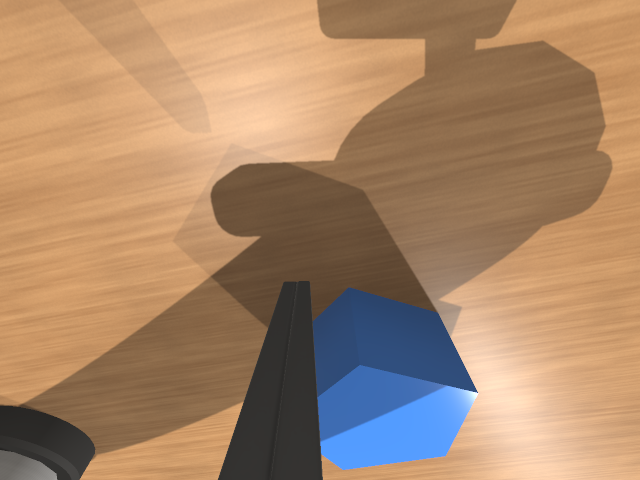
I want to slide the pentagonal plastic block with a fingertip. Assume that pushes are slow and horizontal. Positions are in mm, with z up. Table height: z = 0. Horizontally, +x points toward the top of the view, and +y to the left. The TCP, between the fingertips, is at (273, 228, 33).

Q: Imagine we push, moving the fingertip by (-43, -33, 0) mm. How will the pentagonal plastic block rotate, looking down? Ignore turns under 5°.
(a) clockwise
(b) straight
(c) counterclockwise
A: a
